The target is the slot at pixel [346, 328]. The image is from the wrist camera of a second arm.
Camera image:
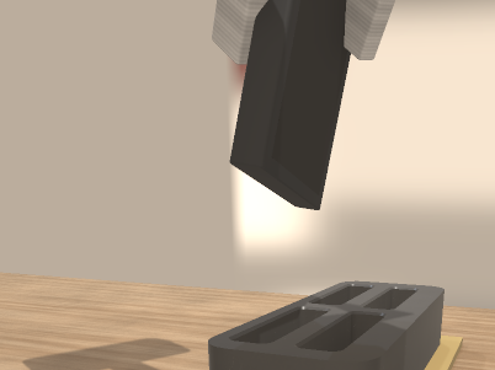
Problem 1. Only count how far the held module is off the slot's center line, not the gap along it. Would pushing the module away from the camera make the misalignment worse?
Yes
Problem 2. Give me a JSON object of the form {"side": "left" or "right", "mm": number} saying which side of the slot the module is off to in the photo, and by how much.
{"side": "left", "mm": 25}
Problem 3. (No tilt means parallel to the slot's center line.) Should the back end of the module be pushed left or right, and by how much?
Left, 11°
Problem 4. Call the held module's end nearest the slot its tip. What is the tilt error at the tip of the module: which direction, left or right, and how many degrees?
Left, 11°
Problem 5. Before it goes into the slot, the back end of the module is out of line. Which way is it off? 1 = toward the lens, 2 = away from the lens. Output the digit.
2
